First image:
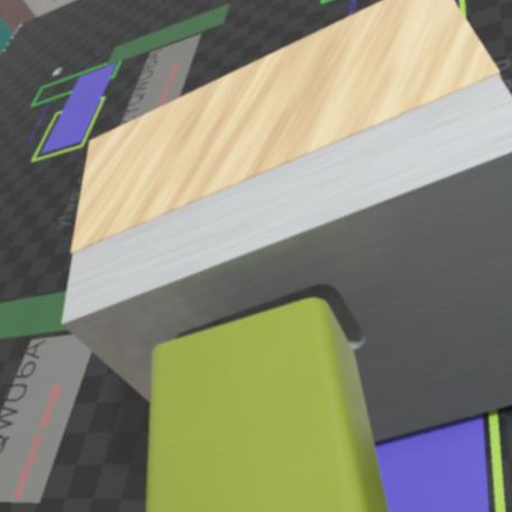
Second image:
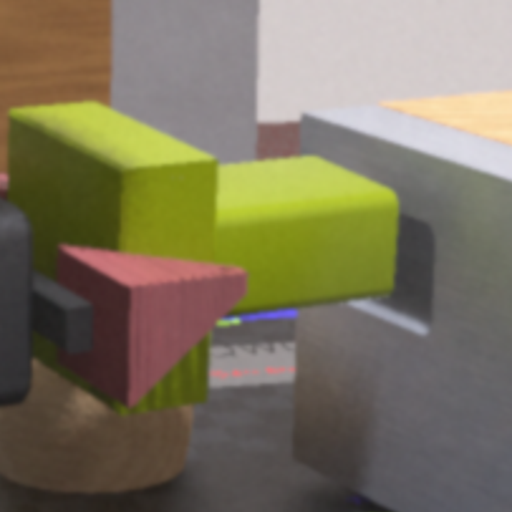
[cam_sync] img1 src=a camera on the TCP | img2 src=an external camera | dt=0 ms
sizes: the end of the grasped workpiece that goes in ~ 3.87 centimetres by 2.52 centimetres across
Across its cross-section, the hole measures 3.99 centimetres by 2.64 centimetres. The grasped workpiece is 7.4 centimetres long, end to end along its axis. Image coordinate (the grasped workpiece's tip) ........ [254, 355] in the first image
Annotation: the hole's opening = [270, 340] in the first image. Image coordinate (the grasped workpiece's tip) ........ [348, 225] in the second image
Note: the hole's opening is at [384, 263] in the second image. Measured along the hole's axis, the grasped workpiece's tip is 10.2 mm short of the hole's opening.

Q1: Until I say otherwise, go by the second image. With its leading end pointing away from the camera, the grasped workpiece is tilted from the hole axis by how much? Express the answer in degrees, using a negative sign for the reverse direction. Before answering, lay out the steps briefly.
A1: If it were straight, the grasped workpiece would be seen about 57° from end-on
It's seen about 57° from end-on
Its tail end leans 57 - 57 = 0°
Answer: 0
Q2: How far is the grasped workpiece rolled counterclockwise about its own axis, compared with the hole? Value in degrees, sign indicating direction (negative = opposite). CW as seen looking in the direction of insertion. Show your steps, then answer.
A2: Across its leading end, its midline runs from [345, 278] to [352, 172]
Matched to the hole, that would run from [347, 278] to [350, 171]
So it's rolled about 3° clockwise
Answer: -3
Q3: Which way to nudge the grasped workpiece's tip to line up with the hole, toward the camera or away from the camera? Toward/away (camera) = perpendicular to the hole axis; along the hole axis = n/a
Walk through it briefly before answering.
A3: The second image: leading end at [348, 225], hole at [384, 263]
The first image: leading end at [254, 355], hole at [270, 340]
Let g be the gap along the axis, d the offset away from the second image's camera, and s the offset downward in the second image
s ≈ -9.7 mm
In the second image it looks 7.1 mm out along the axis: 0.84 g + 0.55 d = 7.1
In the first image it looks -3.7 mm across the axis (right is positive): -0.81 d + 0.59 s = -3.7
Solving: g = 10.1 mm, d = -2.5 mm
Answer: away
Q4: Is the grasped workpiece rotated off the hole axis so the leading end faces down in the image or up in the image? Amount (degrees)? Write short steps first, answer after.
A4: Leading end at [348, 225]
50 mm back along its center line: [159, 248]
If it were straight, that would be at [159, 248]
The difference has a component of 0.0 px up in the image
At about 4.54 px/mm, that's 0.0 / 4.54 = 0.0 mm
Its tail end leans asin(0.0 / 50) = 0° that way
Answer: 0 degrees
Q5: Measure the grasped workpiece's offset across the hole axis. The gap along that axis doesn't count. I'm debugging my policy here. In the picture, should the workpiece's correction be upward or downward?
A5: Downward
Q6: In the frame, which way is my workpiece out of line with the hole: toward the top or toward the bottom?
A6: top
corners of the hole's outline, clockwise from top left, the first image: [167, 337], [330, 279], [370, 344], [220, 391]
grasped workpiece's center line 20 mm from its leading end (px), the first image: [262, 441]
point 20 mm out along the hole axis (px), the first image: [279, 417]
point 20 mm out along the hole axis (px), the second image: [312, 272]
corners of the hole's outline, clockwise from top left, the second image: [339, 191], [435, 225], [431, 338], [336, 299]
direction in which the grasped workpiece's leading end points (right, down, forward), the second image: [0.84, -0.14, 0.53]
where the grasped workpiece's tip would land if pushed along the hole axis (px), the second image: [385, 221]
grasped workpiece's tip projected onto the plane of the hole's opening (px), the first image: [251, 317]
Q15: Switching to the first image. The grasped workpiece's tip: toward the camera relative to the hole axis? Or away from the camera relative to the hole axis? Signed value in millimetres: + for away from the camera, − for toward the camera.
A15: -9.3
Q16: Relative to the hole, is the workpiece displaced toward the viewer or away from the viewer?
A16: Toward the viewer
